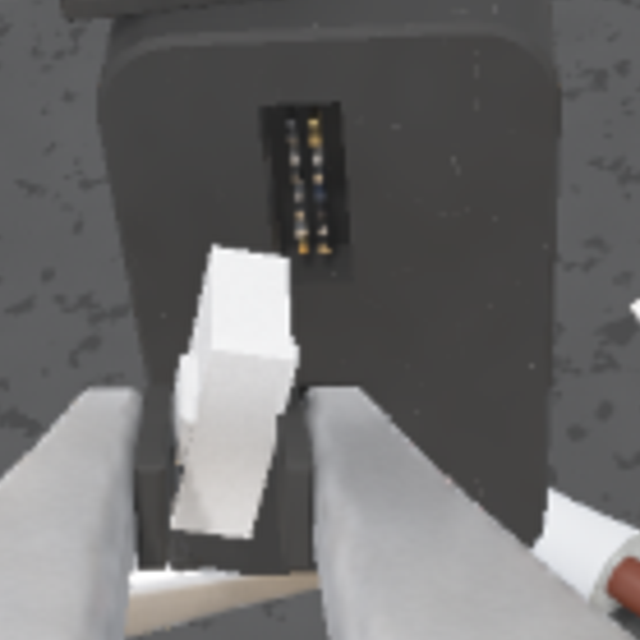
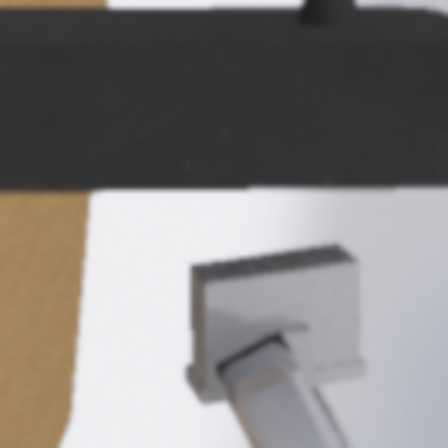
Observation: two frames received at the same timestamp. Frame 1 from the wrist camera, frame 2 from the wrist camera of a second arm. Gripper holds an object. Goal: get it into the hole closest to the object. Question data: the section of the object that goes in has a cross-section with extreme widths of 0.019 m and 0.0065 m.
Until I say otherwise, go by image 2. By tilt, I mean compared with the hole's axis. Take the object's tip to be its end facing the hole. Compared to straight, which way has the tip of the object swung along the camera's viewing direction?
Toward the camera
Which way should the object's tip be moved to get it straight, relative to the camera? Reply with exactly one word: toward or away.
away
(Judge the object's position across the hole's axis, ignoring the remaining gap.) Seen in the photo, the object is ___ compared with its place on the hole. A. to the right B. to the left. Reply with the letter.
B
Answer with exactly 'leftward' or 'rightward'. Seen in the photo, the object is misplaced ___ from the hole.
leftward
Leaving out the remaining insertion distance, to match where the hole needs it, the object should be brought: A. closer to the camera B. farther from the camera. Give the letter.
B
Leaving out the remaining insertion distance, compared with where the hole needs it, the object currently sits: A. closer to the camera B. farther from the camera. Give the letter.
A
